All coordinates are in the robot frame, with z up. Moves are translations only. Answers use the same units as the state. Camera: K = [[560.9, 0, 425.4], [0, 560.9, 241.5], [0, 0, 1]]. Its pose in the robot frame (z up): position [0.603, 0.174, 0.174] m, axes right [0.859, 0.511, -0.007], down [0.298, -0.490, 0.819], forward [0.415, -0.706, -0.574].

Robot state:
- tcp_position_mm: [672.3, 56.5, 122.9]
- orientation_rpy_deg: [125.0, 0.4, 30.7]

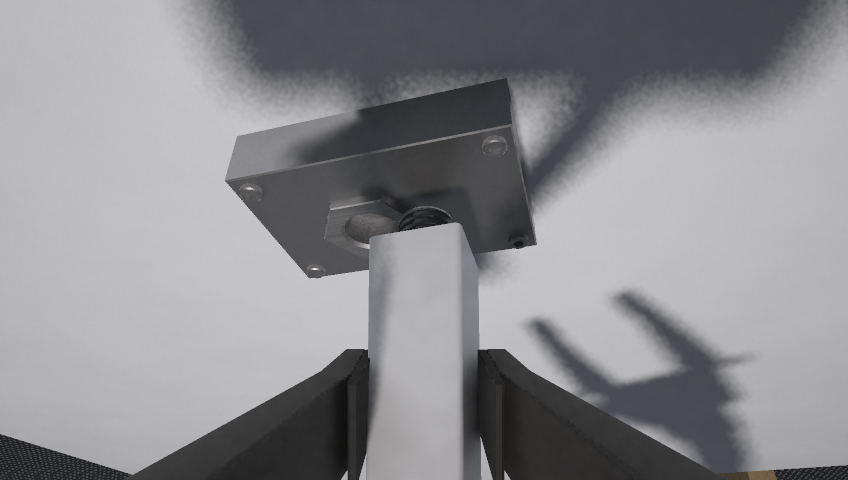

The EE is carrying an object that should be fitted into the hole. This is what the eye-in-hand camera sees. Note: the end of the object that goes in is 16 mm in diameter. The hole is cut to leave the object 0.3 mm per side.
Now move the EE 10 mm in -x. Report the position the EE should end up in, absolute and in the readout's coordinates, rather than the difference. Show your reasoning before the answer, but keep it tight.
Now at [672.3, 56.5, 122.9]
Move by [-10.0, 0.0, 0.0]
x: 672.3 - 10.0 = 662.3
y: 56.5 + 0.0 = 56.5
z: 122.9 + 0.0 = 122.9
Answer: [662.3, 56.5, 122.9]
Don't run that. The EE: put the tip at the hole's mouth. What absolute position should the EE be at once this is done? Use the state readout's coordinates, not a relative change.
[663.3, 38.4, 118.8]
